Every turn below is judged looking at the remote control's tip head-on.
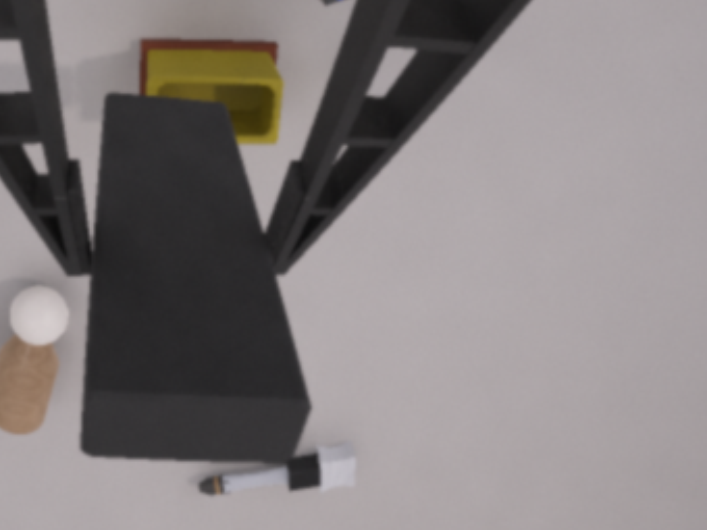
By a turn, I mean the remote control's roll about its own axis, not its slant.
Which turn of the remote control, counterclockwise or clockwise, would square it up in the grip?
clockwise
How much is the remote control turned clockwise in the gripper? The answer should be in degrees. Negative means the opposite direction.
-6
